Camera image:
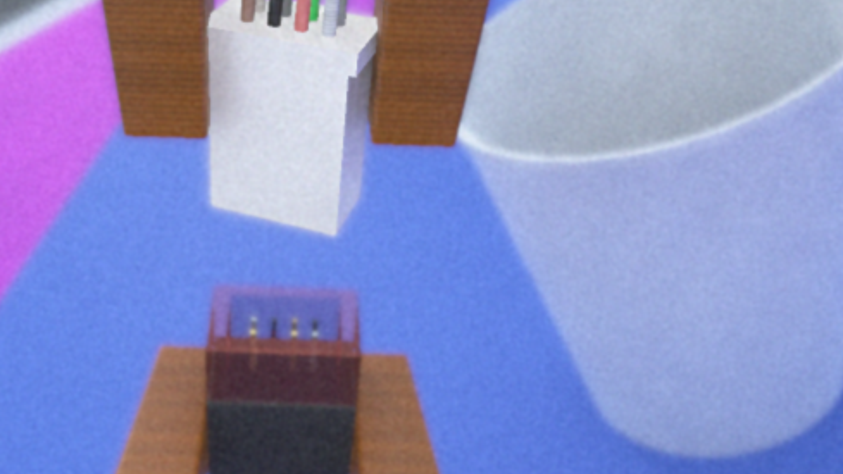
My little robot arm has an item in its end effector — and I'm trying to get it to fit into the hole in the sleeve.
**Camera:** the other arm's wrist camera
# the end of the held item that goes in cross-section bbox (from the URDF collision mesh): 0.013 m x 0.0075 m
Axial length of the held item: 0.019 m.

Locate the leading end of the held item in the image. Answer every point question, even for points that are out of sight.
x=286, y=204

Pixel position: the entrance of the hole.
x=284, y=316

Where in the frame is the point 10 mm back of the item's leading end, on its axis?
x=289, y=112

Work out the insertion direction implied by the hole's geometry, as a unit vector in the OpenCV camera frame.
[-0.02, 0.77, 0.64]

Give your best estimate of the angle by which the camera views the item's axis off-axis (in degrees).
57

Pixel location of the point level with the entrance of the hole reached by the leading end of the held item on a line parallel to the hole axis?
x=280, y=363

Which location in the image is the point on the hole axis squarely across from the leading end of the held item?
x=290, y=161

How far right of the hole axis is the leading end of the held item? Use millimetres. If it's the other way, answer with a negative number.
0

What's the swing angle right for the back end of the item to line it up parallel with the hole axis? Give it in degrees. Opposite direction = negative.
0

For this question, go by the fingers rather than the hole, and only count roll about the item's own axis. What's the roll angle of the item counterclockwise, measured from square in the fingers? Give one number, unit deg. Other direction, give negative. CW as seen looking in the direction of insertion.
-20

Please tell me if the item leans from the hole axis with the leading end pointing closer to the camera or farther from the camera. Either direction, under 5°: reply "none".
none

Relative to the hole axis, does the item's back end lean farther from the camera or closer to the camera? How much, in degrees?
0°

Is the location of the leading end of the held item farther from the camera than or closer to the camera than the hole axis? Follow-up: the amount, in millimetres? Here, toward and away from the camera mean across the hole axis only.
8 mm closer

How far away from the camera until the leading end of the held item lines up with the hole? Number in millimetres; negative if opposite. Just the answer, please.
+8

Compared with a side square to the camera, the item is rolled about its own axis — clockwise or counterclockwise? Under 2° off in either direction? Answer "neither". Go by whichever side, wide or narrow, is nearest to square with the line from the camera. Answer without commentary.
Clockwise

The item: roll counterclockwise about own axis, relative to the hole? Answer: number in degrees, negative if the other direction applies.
-20

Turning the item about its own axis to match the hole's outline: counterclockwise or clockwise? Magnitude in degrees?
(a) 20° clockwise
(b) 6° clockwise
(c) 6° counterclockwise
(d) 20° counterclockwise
d
